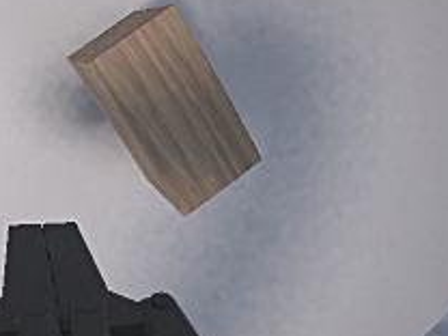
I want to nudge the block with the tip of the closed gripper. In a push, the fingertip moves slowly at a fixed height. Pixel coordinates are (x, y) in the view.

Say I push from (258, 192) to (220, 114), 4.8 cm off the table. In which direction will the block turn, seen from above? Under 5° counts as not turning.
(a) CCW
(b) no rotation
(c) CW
a
